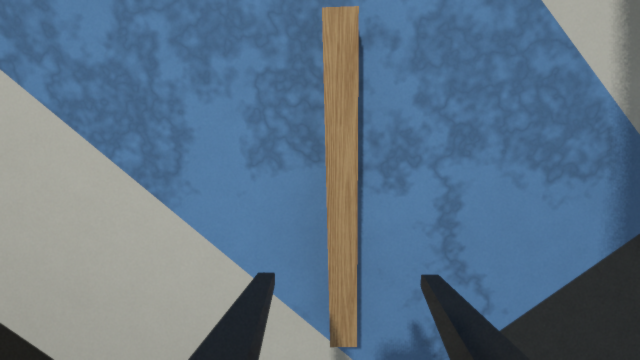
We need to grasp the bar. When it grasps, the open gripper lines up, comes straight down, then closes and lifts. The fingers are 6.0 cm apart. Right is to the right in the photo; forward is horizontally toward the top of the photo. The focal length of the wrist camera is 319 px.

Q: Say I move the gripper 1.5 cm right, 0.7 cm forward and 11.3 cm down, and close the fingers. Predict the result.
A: It's held firmly, and lifts cleanly.

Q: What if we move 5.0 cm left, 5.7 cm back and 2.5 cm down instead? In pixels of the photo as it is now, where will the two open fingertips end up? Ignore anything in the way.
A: [194, 341] and [305, 343]

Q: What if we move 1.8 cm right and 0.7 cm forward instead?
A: [318, 262] and [466, 264]

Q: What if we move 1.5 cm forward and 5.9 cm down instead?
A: [289, 194] and [393, 195]

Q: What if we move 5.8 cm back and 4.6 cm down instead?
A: [290, 316] and [390, 317]
